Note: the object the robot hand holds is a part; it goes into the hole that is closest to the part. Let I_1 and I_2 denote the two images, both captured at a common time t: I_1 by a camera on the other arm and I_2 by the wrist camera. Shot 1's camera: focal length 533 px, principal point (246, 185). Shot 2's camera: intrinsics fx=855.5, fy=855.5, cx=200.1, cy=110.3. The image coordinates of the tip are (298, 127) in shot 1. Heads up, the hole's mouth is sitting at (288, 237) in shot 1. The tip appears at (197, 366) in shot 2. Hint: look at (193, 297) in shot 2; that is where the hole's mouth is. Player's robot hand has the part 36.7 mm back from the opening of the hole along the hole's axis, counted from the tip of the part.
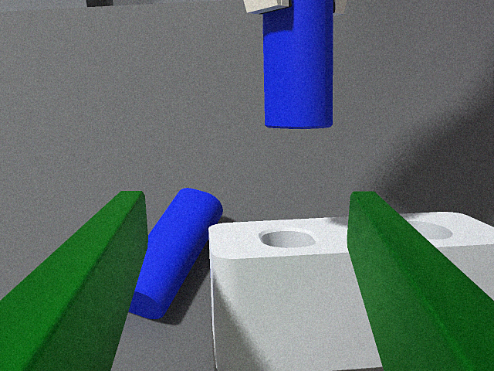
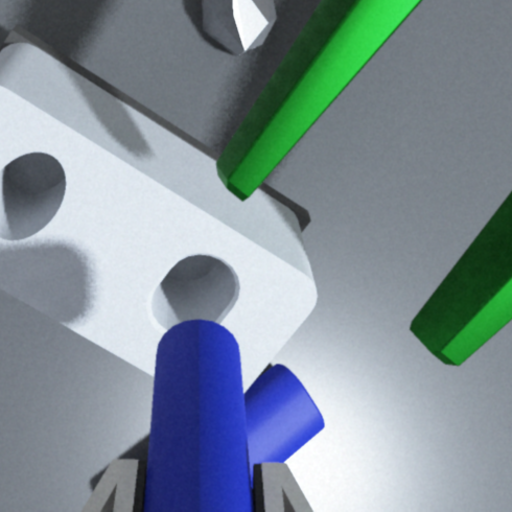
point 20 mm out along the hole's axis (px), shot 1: (287, 177)
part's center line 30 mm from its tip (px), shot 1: (297, 26)
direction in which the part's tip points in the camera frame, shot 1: [0.03, 0.98, 0.17]
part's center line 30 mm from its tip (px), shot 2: (198, 476)
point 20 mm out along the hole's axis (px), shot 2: (193, 345)
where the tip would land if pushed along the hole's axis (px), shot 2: (197, 275)
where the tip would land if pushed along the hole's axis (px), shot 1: (299, 241)
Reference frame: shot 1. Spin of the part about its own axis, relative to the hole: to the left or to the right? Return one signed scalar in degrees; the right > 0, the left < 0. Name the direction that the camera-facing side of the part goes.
34
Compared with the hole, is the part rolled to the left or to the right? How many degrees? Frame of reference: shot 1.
right, 34°
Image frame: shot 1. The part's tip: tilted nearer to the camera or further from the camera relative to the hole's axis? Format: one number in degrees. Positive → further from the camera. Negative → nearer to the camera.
0
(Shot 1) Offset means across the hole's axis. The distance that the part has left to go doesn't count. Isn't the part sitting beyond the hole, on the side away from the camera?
No
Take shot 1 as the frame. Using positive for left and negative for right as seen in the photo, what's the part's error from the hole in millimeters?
-4 mm
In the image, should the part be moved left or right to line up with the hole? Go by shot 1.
Left
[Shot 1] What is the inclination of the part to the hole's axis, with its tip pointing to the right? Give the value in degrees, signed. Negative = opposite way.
0
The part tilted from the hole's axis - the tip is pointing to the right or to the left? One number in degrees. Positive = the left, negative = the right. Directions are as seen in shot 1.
0
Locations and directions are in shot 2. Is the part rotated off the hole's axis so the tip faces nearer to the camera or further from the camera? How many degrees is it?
0°
